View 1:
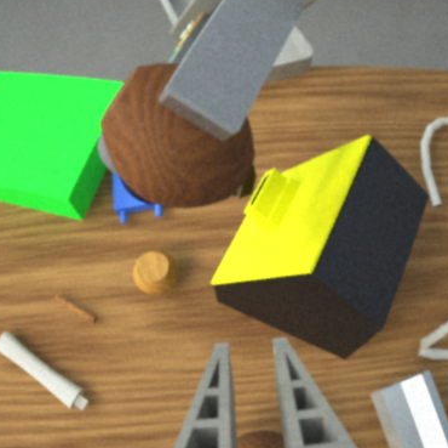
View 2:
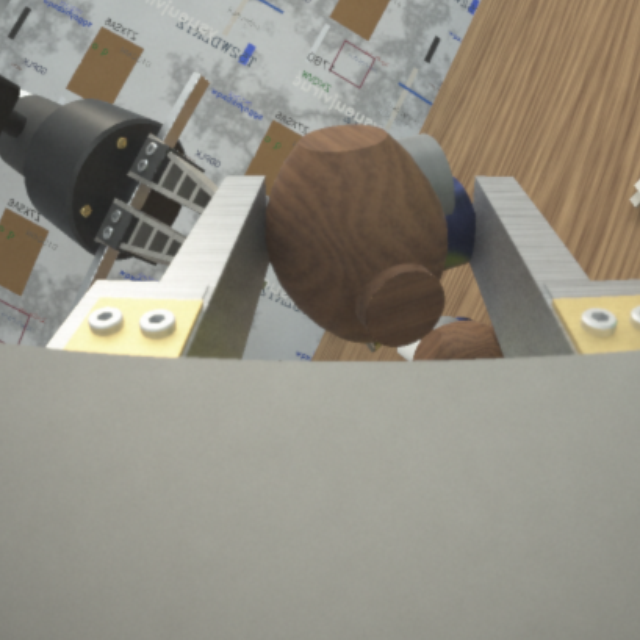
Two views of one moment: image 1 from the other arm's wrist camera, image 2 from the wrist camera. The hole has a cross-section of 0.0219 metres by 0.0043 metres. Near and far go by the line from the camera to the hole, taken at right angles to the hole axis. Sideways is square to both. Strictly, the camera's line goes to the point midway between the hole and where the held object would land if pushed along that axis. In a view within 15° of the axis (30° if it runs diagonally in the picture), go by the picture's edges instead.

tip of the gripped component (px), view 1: (253, 185)
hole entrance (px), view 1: (259, 190)
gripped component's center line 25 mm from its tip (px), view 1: (198, 147)
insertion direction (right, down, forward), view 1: [0.75, 0.51, 0.42]
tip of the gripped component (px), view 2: (368, 343)
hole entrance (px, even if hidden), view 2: (582, 464)
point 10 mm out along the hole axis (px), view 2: (592, 442)
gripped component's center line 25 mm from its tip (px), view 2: (358, 263)
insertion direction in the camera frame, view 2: [-0.01, 0.87, 0.49]
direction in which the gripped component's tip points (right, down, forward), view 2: [0.11, 0.91, 0.40]
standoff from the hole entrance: 23.3 mm
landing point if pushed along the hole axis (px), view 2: (366, 401)
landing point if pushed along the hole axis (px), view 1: (299, 222)
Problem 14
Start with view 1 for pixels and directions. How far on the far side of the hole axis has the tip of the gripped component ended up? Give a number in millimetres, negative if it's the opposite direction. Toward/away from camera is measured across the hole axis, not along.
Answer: -65.8
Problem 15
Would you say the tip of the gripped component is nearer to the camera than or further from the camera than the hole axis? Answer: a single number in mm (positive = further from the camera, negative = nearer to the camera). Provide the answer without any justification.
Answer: -65.8
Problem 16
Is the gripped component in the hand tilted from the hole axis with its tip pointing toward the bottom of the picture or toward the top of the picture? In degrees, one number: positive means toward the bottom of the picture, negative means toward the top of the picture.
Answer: -2.3
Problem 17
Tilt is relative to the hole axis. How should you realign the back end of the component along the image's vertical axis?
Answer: Tilt it up
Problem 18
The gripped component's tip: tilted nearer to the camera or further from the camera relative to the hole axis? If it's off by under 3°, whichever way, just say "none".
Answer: further
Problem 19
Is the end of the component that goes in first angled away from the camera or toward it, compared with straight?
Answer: away
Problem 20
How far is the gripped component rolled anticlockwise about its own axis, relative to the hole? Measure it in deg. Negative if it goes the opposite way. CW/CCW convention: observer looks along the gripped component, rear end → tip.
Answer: 16.3
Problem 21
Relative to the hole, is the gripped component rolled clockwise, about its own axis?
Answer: no
